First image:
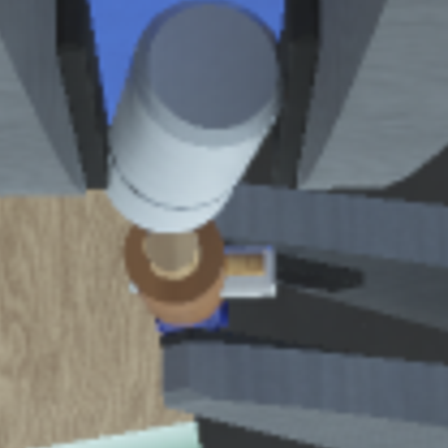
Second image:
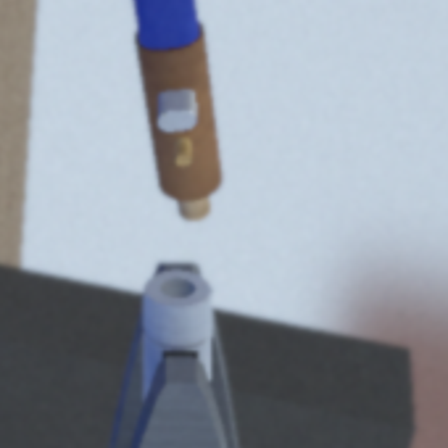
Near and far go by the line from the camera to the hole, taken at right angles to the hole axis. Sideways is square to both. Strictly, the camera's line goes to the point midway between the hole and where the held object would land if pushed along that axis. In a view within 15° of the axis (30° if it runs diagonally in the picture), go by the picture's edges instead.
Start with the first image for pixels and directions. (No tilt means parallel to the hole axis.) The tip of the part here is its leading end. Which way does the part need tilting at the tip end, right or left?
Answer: Right
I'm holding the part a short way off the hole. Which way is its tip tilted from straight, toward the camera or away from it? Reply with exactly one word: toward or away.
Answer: toward
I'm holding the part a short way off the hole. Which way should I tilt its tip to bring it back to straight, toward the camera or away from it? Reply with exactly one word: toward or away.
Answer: away
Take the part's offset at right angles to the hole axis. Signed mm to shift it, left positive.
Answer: 3.4 mm
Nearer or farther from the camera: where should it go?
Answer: farther
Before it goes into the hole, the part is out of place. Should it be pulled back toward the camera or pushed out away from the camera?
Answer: Pushed out
